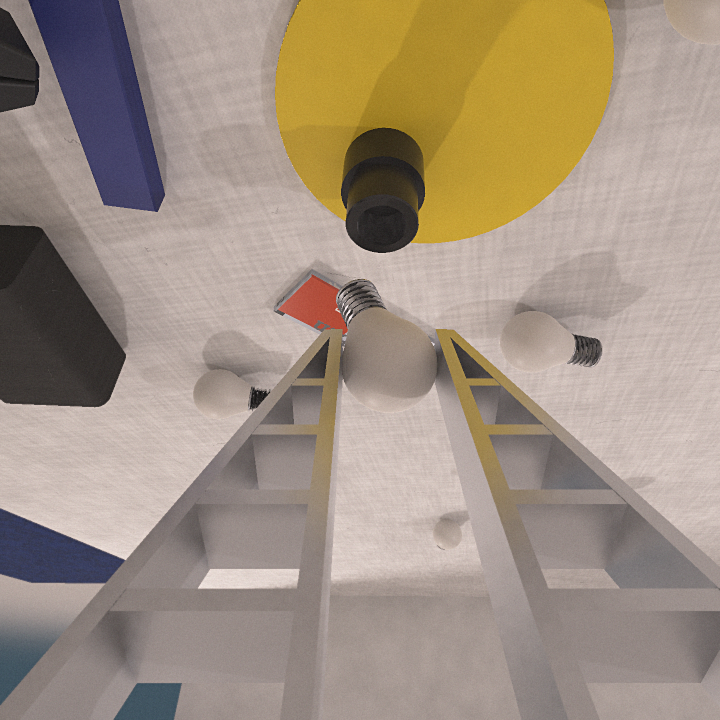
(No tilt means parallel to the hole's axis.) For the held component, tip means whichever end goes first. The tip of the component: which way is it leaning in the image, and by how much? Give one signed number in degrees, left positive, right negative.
21.3°

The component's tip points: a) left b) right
a

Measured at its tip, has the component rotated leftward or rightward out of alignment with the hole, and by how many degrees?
Leftward, 21.3°

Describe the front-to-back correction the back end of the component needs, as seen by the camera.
Leaning away from the camera

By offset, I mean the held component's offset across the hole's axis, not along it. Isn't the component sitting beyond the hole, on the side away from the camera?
Yes

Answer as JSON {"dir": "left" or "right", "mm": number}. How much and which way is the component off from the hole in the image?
{"dir": "left", "mm": 6}

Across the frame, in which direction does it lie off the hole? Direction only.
left

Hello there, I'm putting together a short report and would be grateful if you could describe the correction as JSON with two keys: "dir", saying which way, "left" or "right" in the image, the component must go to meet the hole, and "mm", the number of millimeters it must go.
{"dir": "right", "mm": 6}
